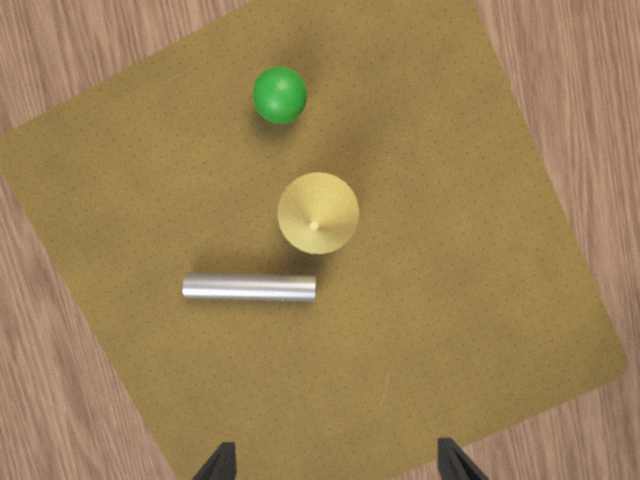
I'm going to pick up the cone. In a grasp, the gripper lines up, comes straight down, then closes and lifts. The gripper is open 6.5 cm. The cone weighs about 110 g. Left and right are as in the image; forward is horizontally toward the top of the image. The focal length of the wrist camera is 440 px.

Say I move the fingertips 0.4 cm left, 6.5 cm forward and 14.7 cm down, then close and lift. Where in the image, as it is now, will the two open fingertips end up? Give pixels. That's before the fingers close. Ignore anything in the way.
[275, 220] and [377, 217]

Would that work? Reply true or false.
true

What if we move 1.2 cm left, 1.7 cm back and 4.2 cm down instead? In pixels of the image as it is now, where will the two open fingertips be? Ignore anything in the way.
[229, 433] and [383, 430]
